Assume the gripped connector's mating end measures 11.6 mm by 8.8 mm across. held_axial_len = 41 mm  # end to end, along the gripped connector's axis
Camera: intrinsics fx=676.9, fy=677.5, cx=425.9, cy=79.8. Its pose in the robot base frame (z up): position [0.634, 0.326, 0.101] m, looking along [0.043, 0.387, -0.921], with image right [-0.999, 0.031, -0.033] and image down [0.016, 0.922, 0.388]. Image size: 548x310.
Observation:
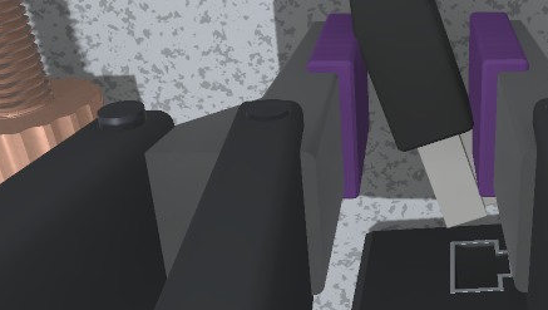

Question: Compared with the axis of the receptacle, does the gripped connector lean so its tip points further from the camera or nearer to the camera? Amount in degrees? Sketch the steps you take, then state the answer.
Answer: If it were straight, the gripped connector would be seen about 57° from end-on
It's seen about 64° from end-on
Its rear end leans 64 - 57 = 7° further from the camera, so its tip points nearer to the camera
Answer: nearer, 7°
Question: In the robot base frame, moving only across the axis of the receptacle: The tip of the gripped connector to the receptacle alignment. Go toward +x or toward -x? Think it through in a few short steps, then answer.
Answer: Move to the right ≈ 0.9 mm, along [-1.00, -0.06, -0.02]
Move further from the camera ≈ -0.2 mm, along [0.02, 0.00, -1.00]
x: 0.9 × -1.0 + -0.2 × 0.02 = -0.9 mm
Answer: -x
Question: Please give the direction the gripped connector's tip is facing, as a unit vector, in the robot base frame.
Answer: [-0.30, 0.95, 0.10]
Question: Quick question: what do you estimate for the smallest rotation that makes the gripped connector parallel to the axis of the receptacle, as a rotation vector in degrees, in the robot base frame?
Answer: [-6, 0, -14]
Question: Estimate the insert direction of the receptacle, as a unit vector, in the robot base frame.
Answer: [-0.06, 1.00, 0.00]
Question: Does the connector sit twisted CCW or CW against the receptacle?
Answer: It sits twisted 3° CCW.
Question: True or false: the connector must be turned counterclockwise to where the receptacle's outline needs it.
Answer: False
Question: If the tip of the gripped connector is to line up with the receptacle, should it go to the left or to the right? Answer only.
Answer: right
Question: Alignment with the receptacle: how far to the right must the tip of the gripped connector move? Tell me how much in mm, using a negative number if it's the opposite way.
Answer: 0.9
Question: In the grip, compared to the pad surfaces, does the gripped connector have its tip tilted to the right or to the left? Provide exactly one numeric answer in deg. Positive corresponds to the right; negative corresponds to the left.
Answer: 19
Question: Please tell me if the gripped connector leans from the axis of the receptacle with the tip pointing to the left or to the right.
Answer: right
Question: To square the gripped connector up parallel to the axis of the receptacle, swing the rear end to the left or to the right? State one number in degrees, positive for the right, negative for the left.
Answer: 14
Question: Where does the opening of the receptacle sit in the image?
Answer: (475, 264)
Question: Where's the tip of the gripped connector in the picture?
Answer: (465, 206)
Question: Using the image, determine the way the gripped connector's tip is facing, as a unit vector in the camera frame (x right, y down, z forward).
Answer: [0.33, 0.91, 0.26]
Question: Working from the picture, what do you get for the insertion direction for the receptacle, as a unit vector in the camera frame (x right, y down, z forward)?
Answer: [0.09, 0.92, 0.38]
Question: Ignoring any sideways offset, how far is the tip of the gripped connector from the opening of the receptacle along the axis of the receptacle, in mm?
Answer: 11.9 mm
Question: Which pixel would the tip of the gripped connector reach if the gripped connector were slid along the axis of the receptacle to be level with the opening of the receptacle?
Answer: (470, 264)
